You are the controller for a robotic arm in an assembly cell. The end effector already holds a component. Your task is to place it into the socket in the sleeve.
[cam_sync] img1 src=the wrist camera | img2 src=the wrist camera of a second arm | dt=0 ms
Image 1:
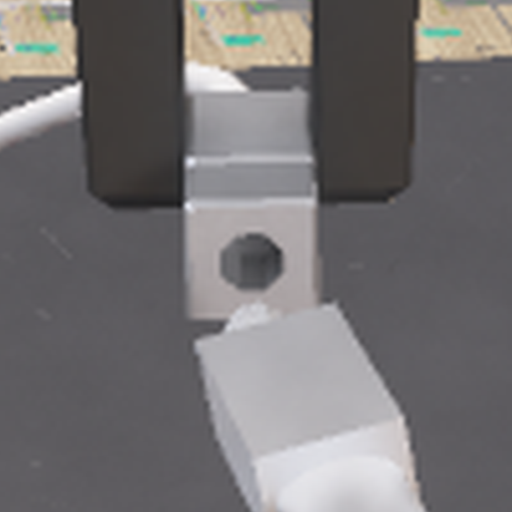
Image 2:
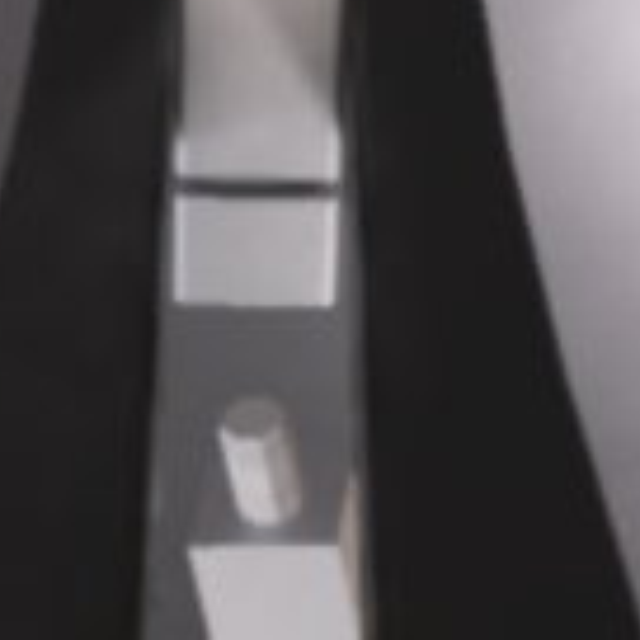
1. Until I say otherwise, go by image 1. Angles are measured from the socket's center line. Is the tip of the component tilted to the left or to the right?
The tip is tilted to the left.
